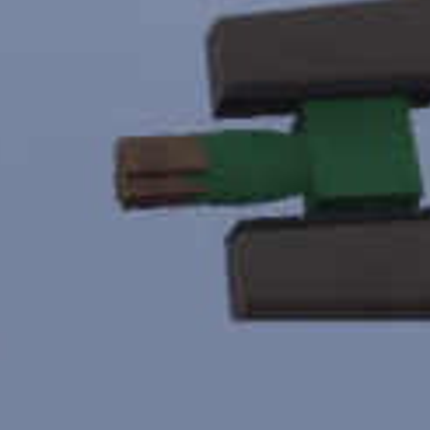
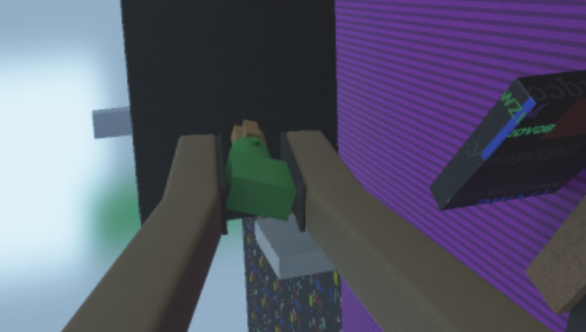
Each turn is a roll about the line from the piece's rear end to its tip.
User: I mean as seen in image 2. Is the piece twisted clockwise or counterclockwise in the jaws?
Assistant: clockwise
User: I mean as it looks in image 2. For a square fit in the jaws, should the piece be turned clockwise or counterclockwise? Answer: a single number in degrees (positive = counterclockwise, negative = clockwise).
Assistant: 15
